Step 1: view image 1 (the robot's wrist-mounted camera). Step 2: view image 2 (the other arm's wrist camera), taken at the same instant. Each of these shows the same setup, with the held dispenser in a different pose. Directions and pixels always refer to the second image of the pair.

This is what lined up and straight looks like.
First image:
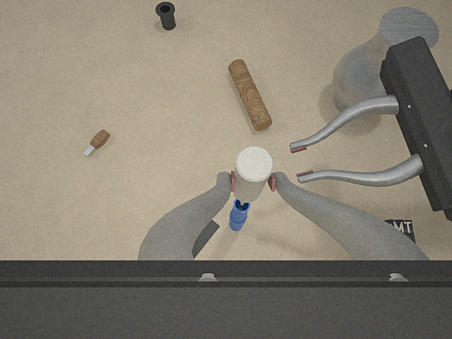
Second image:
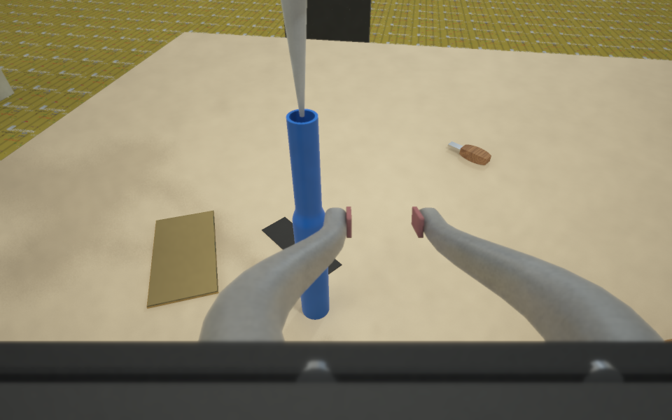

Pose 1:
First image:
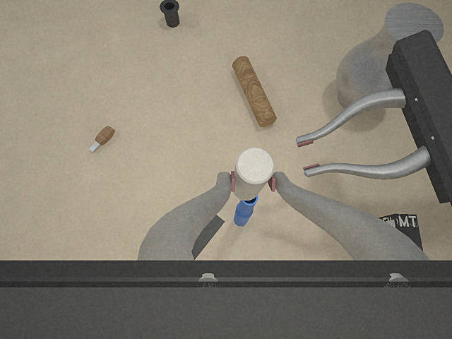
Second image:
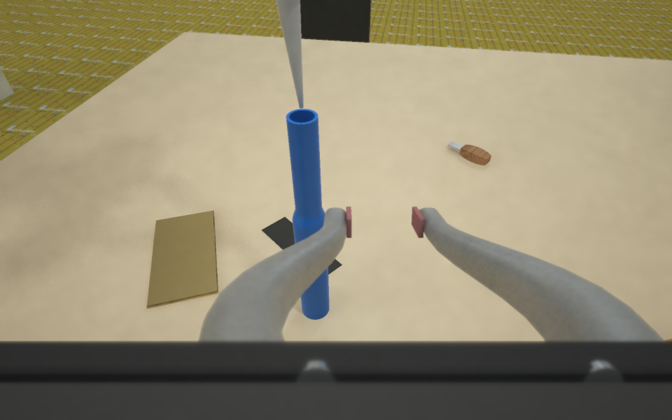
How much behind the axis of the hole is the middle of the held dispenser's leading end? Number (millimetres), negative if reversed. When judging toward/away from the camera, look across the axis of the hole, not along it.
+8

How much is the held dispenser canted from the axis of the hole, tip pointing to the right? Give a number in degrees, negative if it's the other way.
+3

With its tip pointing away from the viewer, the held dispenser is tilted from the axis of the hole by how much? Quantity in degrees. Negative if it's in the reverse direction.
0

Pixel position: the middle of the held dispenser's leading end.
x=301, y=107

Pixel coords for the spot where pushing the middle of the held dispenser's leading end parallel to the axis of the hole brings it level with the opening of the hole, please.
x=301, y=107
